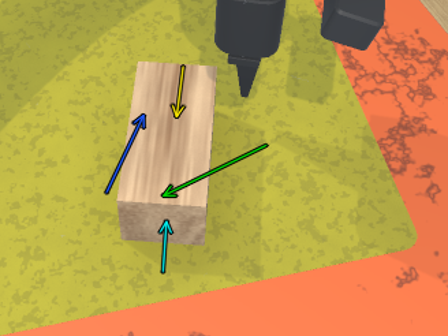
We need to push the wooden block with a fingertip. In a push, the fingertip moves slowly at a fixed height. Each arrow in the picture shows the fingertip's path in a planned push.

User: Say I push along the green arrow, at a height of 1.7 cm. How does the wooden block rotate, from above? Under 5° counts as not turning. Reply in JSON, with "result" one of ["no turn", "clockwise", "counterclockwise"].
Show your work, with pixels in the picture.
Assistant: The push goes from (266, 145) to (163, 195).
In the picture, it goes mostly left.
The center of mass is at (170, 151). Projected to the push's height, it's at (170, 157).
The push's line passes below the center of mass.
Pushing left, below the center of mass, turns it clockwise.
Answer: {"result": "clockwise"}
